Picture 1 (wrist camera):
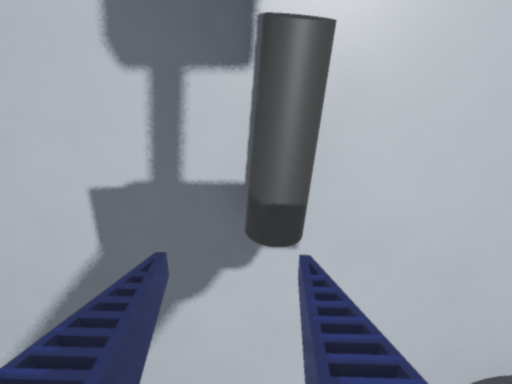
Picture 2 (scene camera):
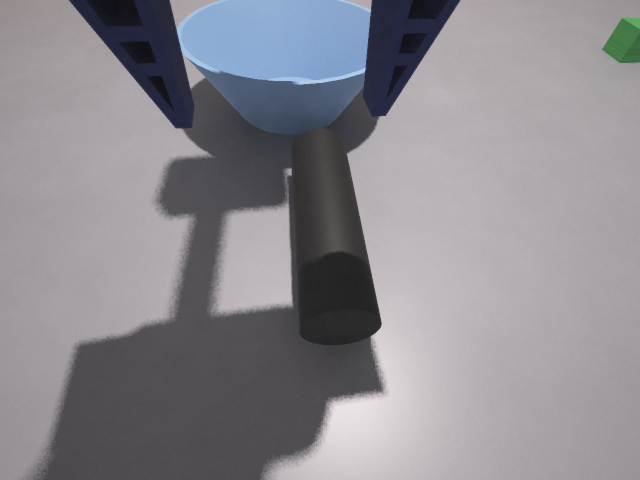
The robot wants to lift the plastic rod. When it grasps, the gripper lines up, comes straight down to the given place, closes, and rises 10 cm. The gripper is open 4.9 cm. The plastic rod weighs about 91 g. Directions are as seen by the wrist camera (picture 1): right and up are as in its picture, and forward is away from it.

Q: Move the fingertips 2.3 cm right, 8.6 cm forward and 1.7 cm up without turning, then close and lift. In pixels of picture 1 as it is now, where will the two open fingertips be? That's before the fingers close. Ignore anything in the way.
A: [238, 208] and [322, 210]

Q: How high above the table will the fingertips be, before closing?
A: 1.0 cm

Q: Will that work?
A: Yes.

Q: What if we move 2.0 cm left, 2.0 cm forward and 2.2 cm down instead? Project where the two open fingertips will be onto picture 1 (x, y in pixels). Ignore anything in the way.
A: [129, 308] and [245, 311]

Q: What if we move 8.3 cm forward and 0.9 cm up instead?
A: [198, 224] and [283, 225]

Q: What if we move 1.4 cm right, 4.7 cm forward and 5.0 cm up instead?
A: [216, 145] and [317, 146]

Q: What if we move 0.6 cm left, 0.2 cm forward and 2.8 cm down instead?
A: [152, 335] and [281, 338]

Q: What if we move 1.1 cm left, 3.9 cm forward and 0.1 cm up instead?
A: [160, 247] and [265, 249]

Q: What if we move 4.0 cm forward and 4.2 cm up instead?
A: [185, 160] and [289, 161]

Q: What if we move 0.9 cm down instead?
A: [167, 288] and [298, 291]

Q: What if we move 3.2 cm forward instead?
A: [182, 251] and [291, 254]
